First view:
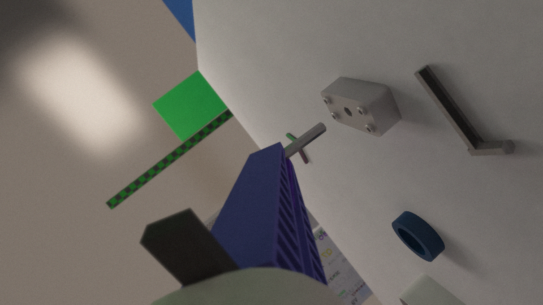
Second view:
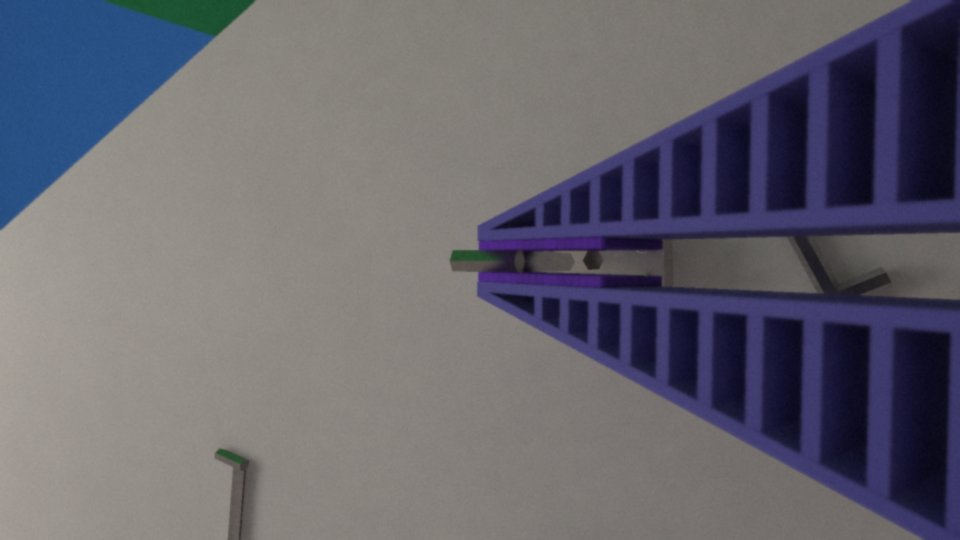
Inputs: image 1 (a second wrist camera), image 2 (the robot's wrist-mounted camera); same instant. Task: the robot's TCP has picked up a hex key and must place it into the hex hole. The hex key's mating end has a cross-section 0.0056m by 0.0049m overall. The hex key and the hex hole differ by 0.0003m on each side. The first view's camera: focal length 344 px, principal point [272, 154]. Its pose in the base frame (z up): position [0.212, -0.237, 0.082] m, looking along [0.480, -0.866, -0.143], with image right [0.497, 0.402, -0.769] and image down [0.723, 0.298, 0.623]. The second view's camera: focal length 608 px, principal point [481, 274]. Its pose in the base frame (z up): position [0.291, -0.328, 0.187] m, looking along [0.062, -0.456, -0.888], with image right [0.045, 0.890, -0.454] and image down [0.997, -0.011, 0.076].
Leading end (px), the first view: [323, 126]
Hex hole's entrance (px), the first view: [348, 111]
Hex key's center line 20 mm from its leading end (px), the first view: [292, 148]
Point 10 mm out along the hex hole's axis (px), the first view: [333, 123]
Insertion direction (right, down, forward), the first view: [0.77, -0.62, 0.14]
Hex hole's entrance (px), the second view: [593, 260]
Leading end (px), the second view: [565, 261]
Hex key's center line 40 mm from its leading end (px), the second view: [503, 261]
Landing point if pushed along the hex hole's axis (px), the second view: [581, 259]
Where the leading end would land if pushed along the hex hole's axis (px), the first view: [343, 109]

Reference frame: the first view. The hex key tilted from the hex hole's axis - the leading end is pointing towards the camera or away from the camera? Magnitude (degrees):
Away, 2 degrees

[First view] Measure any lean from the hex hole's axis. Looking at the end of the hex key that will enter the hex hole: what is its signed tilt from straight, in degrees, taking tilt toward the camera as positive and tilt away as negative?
-2°

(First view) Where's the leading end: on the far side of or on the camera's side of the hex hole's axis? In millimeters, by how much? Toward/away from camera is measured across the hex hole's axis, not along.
Far side, 2.9 mm

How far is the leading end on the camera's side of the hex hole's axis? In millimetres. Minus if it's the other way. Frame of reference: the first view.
-2.9

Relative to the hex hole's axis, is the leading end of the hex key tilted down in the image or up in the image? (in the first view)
Down

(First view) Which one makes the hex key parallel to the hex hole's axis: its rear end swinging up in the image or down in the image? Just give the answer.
Down
